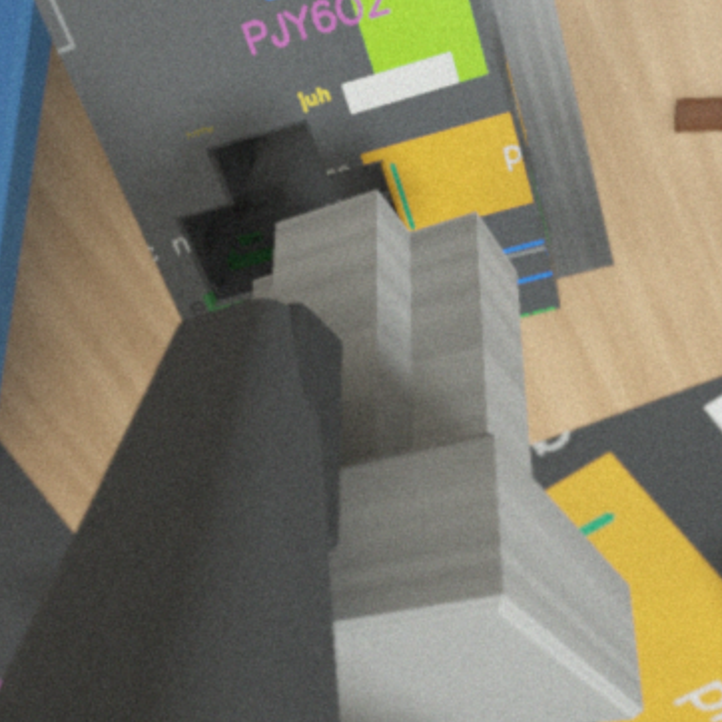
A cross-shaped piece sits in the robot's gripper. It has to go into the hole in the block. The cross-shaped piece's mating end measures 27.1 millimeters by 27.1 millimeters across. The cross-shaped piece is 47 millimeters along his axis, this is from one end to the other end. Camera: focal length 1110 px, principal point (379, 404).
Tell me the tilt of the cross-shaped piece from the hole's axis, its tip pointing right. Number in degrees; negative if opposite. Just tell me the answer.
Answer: -11
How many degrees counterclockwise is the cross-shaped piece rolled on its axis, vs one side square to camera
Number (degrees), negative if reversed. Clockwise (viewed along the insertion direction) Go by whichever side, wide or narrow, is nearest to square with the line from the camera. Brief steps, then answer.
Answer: Across its tip, its midline runs from (281, 306) to (497, 242)
Square to the camera, that would run from (264, 276) to (505, 275)
So it's rolled about 27° counterclockwise
Answer: 27
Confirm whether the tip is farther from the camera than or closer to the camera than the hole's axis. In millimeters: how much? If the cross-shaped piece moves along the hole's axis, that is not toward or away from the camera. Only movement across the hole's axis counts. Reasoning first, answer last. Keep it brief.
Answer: Tip at (384, 276), hole at (295, 236)
Gap along the axis ≈ 20.8 mm
Pushed straight in, it lands at (396, 205)
Its miss has a component of 56.9 px closer to the camera
Scale that way ≈ 7.13 px/mm
Offset = 56.9 / 7.13 = 8.0 mm
Answer: closer, 8.0 mm
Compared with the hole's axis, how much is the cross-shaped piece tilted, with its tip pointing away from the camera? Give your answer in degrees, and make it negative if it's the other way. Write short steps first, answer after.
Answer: Tip at (384, 276)
30 mm back along its center line: (385, 522)
If it were straight, that would be at (360, 421)
The difference has a component of 114.7 px farther from the camera
At about 8.58 px/mm, that's 114.7 / 8.58 = 13.4 mm
Its tail end leans asin(13.4 / 30) = 27° that way, so its tip points closer to the camera
Answer: -27
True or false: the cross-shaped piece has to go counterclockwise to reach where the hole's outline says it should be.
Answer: False.
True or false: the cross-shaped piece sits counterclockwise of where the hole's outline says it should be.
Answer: True.
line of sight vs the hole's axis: 25°
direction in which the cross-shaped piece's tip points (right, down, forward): [0.00, -0.87, 0.49]
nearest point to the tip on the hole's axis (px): (269, 309)
